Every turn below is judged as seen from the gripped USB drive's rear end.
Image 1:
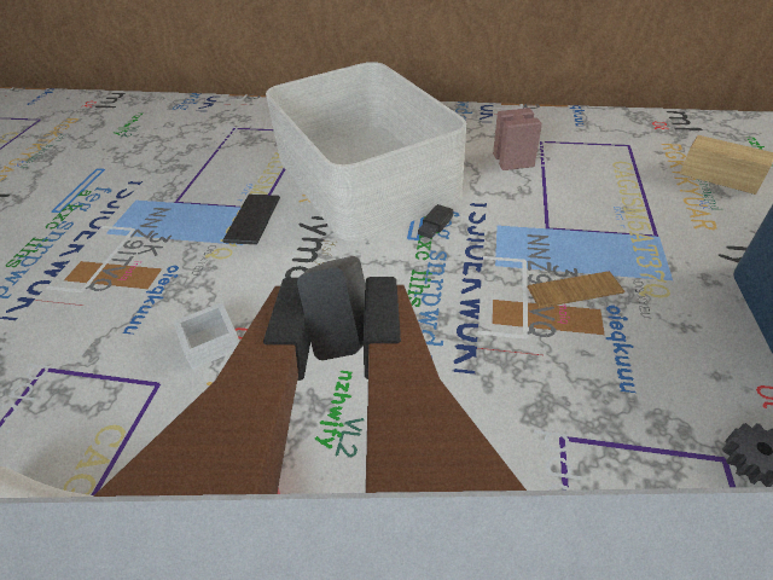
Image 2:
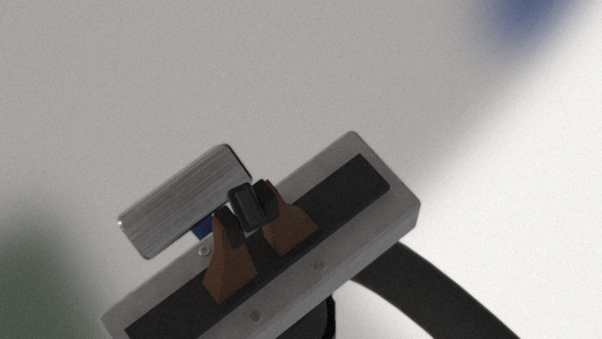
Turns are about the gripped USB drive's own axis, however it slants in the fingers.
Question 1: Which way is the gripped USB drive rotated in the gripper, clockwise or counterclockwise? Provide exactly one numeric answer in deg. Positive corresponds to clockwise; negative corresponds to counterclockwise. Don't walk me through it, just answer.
-12
